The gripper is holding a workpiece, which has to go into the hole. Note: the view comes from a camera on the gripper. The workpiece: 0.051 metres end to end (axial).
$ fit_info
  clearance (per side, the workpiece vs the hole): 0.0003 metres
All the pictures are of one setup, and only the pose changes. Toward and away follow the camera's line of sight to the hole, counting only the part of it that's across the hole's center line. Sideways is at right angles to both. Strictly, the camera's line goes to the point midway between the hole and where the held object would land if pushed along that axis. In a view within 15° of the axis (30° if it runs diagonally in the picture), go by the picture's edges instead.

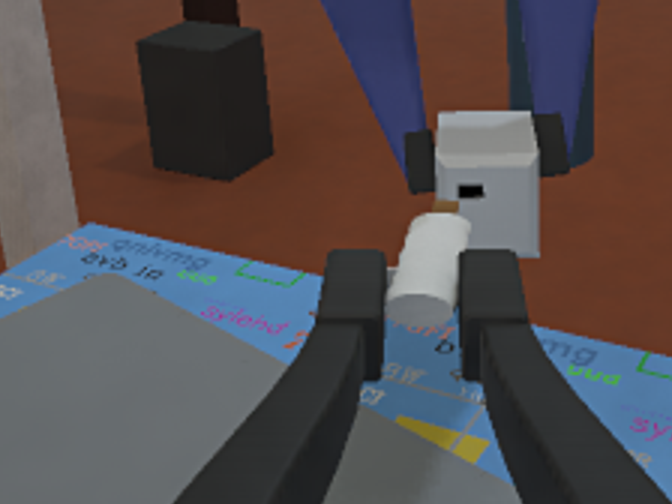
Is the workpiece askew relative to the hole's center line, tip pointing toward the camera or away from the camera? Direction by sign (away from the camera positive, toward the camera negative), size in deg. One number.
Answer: 4
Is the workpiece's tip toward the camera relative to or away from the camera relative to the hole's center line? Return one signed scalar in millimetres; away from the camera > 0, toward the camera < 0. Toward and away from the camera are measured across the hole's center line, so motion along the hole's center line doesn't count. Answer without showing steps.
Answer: -6.2
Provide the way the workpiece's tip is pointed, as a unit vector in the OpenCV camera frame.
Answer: [0.10, -0.19, 0.98]

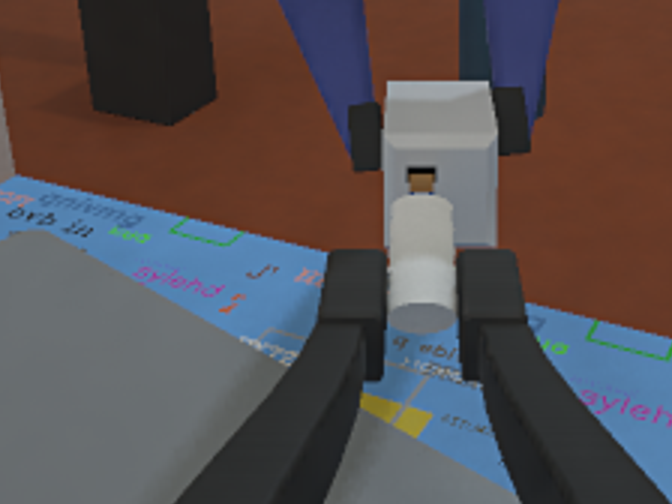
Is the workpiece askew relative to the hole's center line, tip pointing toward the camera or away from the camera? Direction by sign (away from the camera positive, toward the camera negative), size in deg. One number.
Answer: 0
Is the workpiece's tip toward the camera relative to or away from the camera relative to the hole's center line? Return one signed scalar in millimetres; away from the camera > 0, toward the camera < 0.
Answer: 0.0
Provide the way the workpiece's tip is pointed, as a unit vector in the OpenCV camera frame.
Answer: [0.00, -0.31, 0.95]

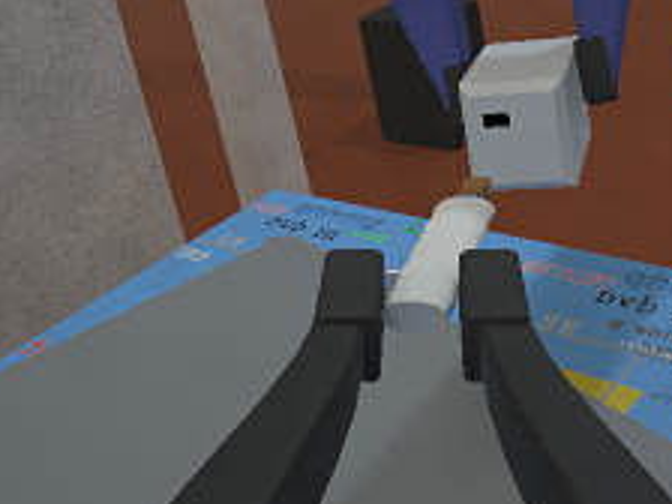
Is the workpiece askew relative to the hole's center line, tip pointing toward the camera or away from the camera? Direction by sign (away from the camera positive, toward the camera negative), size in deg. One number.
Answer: 0
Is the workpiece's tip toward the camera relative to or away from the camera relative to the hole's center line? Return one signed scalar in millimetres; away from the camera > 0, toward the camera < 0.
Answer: 3.3
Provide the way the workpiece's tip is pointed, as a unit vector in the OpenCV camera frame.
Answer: [0.23, -0.30, 0.93]
